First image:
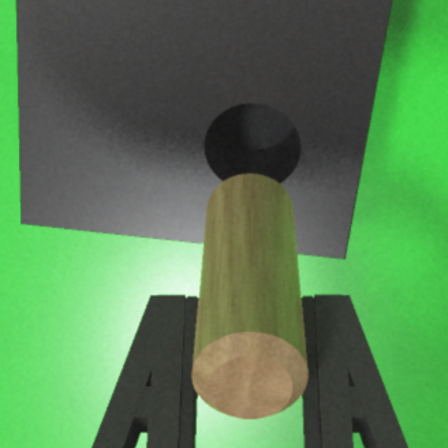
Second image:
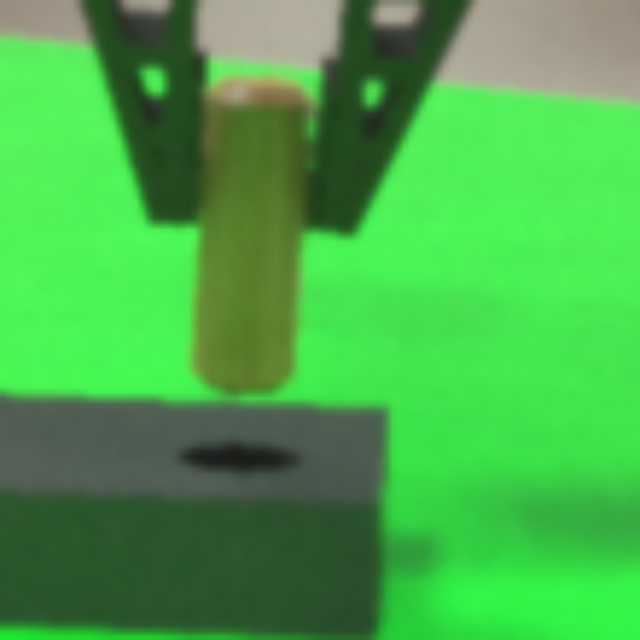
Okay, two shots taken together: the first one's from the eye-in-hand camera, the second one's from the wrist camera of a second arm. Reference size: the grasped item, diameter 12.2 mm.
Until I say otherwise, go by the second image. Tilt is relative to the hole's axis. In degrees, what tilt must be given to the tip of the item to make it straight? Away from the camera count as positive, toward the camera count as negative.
-3°
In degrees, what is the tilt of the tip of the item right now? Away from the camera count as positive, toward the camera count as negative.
+3°
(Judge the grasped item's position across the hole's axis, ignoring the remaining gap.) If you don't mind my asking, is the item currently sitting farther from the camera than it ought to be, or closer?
closer
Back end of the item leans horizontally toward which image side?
Right
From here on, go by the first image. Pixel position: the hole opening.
(252, 148)
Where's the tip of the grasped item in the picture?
(249, 204)
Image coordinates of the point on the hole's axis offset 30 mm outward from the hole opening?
(243, 258)
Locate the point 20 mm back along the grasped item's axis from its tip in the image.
(249, 294)
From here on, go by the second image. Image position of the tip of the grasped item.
(241, 386)
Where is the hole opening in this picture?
(238, 457)
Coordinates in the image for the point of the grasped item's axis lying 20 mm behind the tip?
(252, 214)
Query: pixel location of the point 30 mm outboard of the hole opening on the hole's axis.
(244, 202)
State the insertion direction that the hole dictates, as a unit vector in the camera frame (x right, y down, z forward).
[-0.02, 0.98, 0.17]
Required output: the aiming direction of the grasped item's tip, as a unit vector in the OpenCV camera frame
[-0.06, 0.97, 0.23]
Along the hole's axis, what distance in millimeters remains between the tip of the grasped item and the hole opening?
9.4 mm
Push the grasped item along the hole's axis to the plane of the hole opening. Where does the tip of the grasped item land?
(239, 466)
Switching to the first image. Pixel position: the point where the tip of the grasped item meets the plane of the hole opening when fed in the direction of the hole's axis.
(252, 174)
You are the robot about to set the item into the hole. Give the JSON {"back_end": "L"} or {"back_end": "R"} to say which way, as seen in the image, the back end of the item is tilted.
{"back_end": "R"}
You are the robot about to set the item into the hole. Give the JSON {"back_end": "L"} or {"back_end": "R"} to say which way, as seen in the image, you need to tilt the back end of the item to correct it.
{"back_end": "L"}
